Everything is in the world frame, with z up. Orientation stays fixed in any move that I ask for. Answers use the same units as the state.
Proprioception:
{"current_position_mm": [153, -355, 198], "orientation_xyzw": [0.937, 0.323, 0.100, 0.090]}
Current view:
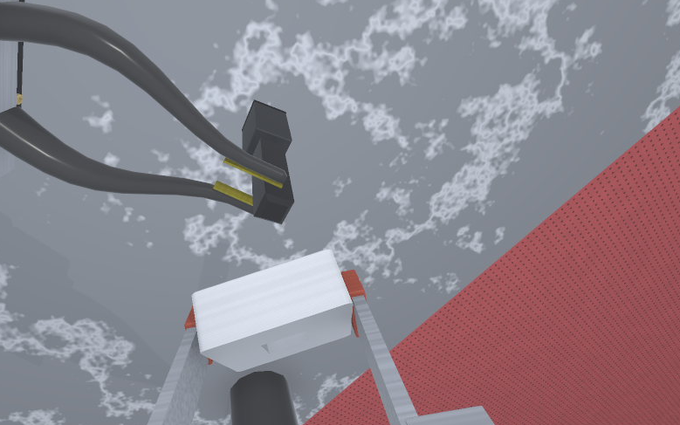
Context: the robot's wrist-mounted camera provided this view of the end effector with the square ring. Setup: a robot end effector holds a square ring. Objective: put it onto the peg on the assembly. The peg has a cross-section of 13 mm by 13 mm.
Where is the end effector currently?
[153, -355, 198]
